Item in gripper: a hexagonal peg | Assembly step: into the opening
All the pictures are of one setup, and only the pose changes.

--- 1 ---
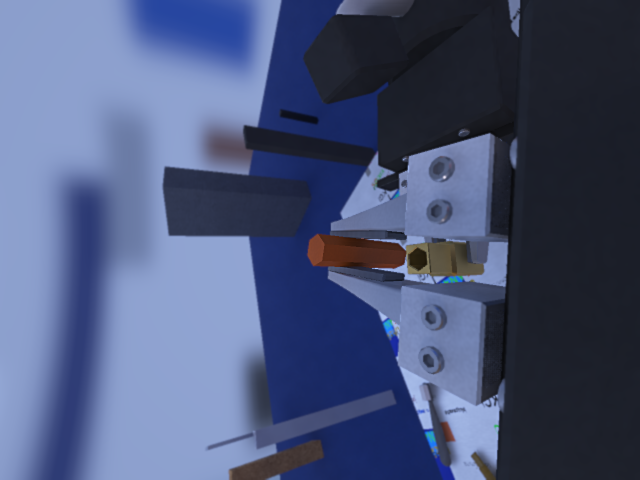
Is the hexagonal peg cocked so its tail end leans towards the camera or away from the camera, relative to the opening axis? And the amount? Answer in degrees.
0.1 degrees away

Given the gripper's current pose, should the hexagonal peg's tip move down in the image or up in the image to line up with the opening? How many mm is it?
1 mm down

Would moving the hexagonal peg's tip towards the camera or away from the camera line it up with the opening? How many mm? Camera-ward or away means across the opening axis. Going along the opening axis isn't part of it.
7 mm away

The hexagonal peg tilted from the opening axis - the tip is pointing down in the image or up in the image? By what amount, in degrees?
1.9 degrees down
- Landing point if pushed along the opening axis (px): (431, 256)
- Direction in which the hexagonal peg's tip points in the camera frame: [0.83, 0.08, 0.55]

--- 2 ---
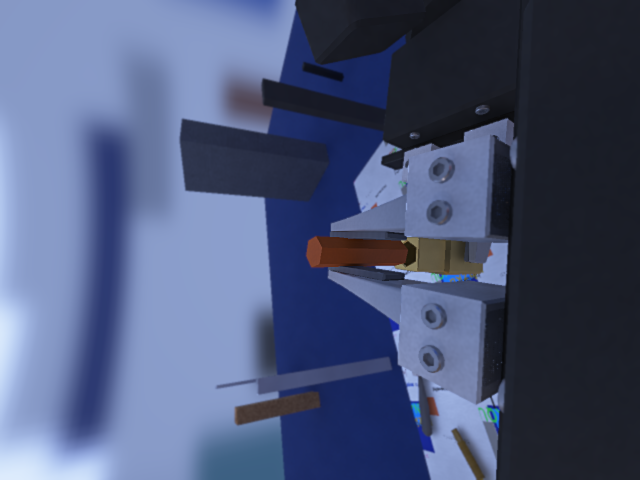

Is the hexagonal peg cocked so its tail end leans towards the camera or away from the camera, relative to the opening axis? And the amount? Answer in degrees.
0.2 degrees towards

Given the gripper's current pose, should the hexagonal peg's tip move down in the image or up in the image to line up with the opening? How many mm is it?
0 mm

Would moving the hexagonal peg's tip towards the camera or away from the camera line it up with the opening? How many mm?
4 mm away

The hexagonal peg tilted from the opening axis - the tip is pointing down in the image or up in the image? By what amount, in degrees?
0.9 degrees up
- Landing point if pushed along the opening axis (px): (413, 253)
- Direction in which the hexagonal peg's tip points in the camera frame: [0.85, 0.04, 0.52]

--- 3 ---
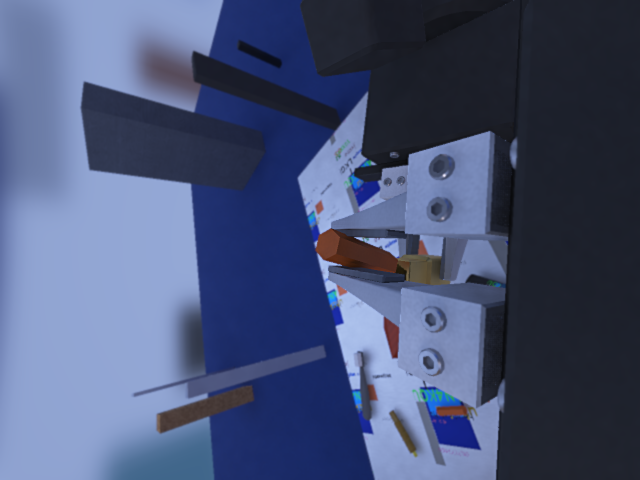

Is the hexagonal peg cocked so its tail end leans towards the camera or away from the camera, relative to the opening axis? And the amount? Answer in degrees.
2.7 degrees towards

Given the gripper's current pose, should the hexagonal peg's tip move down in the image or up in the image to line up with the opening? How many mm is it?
5 mm down

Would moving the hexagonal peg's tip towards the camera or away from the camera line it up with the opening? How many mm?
1 mm away

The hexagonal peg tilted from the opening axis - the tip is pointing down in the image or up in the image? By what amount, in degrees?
10.7 degrees down
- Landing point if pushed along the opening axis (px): (396, 263)
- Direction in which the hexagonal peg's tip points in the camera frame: [0.67, 0.23, 0.71]

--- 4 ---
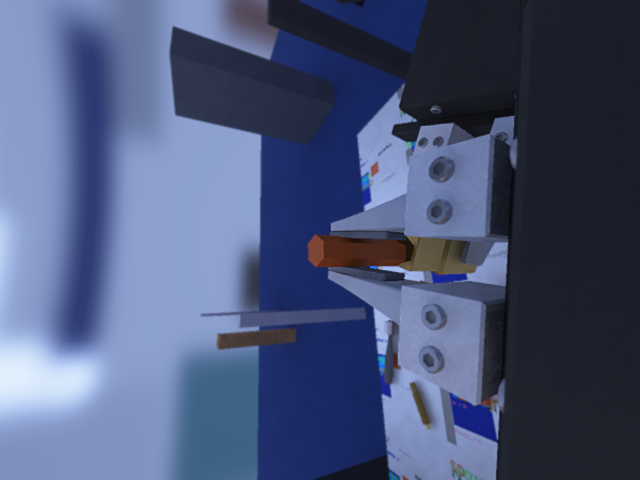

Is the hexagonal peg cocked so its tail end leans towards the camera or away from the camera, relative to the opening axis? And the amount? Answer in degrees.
0.0 degrees

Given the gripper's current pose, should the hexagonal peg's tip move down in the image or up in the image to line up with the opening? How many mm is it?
2 mm up

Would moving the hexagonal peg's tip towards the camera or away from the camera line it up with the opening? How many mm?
2 mm towards

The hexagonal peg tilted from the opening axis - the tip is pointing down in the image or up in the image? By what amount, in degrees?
0.0 degrees
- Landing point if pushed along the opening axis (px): (398, 253)
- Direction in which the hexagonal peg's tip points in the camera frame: [0.83, 0.05, 0.55]

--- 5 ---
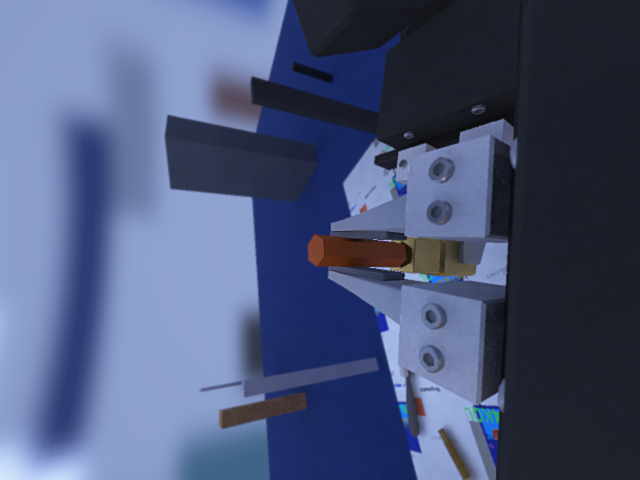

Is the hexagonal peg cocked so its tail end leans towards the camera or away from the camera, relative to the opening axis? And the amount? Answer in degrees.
0.2 degrees away

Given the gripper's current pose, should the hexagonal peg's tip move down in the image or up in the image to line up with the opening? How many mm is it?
0 mm

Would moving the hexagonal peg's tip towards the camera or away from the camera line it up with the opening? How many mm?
2 mm away

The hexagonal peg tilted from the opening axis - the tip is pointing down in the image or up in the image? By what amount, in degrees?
0.4 degrees down
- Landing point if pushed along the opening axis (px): (405, 254)
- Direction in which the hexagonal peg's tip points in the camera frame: [0.83, 0.07, 0.55]

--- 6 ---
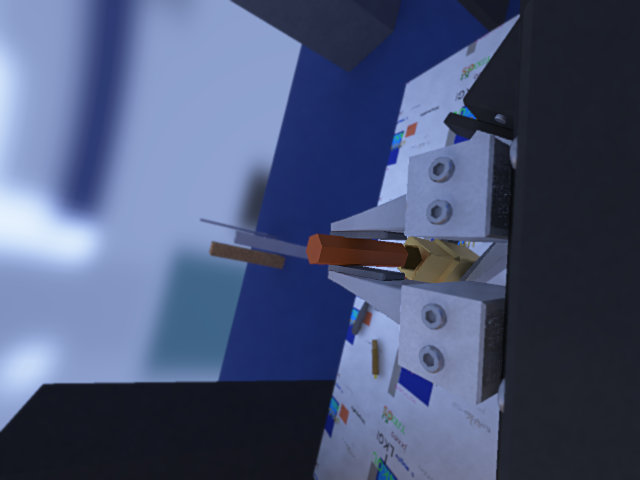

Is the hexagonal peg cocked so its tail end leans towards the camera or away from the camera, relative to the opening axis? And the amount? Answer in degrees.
3.7 degrees away

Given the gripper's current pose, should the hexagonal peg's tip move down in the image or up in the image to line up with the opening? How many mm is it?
0 mm

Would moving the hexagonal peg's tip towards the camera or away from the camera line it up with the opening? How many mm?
1 mm towards

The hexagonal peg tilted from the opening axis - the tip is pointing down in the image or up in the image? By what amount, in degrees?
4.5 degrees up
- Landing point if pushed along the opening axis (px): (406, 257)
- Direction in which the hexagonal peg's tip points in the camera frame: [0.85, 0.08, 0.51]

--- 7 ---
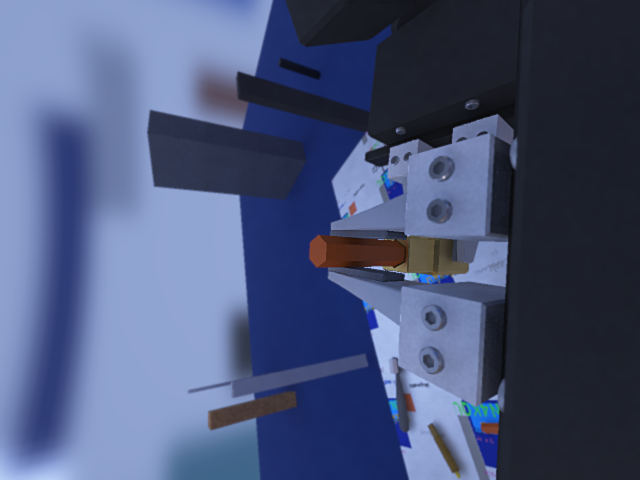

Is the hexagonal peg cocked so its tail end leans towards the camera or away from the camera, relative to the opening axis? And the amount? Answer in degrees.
0.0 degrees

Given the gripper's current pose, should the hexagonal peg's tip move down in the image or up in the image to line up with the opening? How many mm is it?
0 mm

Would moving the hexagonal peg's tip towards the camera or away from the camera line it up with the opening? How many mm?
0 mm

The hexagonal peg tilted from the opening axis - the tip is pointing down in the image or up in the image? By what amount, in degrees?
0.0 degrees
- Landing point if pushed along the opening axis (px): (395, 253)
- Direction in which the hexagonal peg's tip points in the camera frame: [0.81, 0.05, 0.59]

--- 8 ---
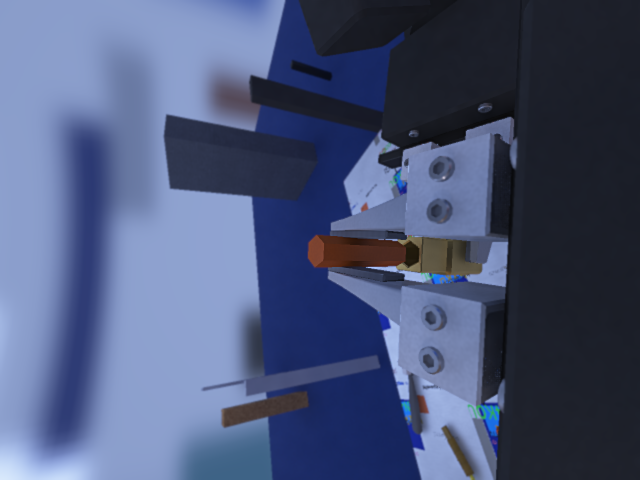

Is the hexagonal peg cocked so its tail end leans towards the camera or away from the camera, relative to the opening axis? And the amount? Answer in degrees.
0.0 degrees

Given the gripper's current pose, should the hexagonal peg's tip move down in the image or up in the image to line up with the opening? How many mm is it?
0 mm

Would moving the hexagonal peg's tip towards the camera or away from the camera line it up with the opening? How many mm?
0 mm

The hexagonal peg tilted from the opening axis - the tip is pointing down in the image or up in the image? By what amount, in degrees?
0.0 degrees
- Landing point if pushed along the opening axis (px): (408, 254)
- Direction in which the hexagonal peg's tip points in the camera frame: [0.83, 0.05, 0.55]
